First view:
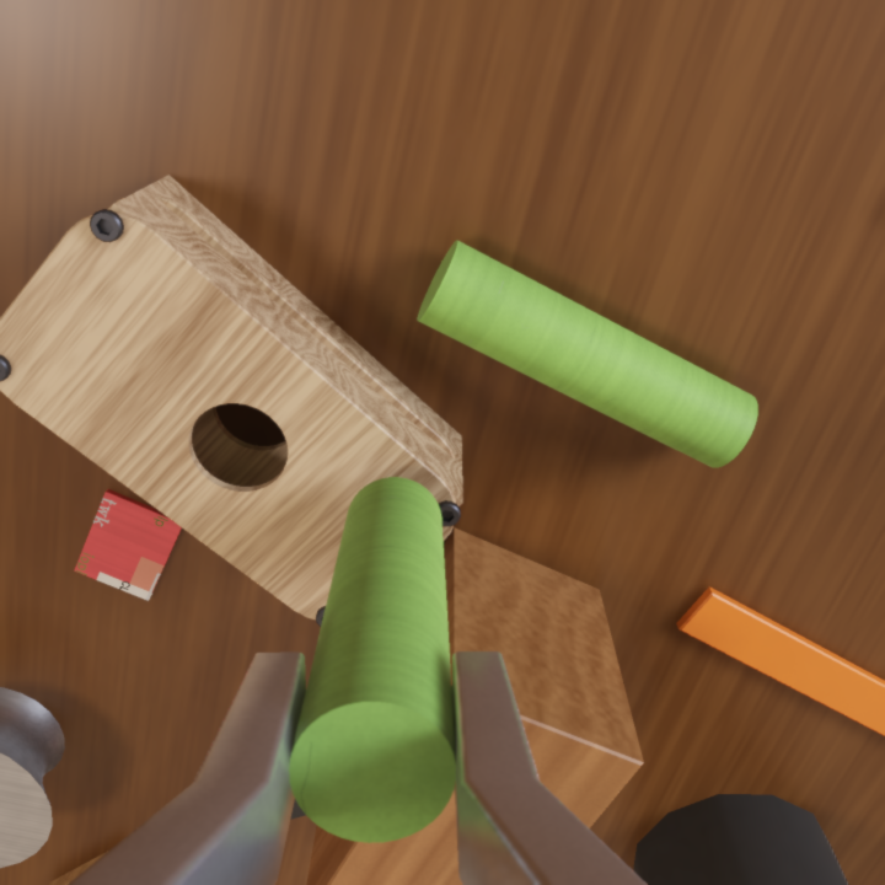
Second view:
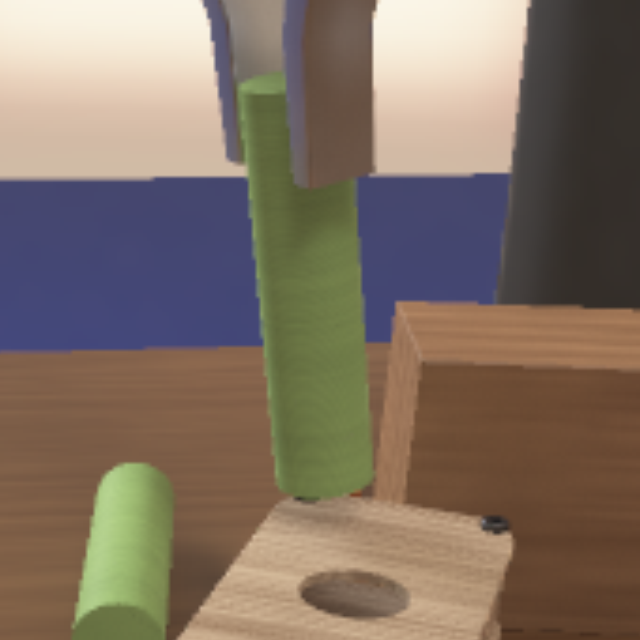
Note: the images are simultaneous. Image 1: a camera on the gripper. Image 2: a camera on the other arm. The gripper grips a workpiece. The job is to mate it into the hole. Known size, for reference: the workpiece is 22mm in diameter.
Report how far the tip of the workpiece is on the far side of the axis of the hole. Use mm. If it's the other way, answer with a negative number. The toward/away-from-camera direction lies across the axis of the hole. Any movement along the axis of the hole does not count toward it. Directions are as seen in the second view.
+38.5
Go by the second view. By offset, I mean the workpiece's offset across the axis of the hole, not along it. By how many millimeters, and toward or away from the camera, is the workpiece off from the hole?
38.5 mm away from the camera.
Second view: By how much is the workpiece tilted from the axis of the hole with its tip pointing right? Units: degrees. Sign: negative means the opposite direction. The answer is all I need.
+9
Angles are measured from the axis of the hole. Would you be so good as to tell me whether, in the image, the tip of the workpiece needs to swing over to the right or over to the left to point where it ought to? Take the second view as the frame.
It needs to swing 9° over to the left.
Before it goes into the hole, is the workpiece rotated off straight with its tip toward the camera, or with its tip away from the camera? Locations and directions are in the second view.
It's rotated with its tip away from the camera.
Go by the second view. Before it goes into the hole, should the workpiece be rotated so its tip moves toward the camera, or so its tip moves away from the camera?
It should be rotated so its tip moves toward the camera.
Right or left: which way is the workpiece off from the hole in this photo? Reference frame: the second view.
It's off to the left.
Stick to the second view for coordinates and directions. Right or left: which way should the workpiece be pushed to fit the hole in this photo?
It should be pushed to the right.
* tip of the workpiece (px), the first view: (394, 521)
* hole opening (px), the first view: (238, 448)
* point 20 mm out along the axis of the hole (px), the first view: (217, 490)
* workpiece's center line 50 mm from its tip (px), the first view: (385, 628)
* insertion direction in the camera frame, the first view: [0.01, -0.45, 0.89]
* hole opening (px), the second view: (354, 593)
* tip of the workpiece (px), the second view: (324, 477)
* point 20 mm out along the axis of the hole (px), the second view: (364, 505)
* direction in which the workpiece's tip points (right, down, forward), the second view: [0.15, 0.87, 0.47]
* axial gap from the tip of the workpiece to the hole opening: 10.1 mm
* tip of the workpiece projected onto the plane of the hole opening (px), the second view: (320, 518)
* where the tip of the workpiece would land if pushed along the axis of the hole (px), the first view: (396, 500)
